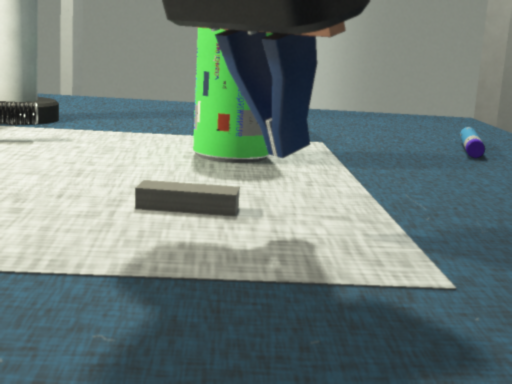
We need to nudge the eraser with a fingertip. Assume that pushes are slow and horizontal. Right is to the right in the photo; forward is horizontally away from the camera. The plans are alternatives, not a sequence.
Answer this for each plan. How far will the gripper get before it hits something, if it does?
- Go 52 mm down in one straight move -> About 42 mm
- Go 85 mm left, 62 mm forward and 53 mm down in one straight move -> About 63 mm
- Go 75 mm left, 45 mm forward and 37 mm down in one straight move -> About 74 mm
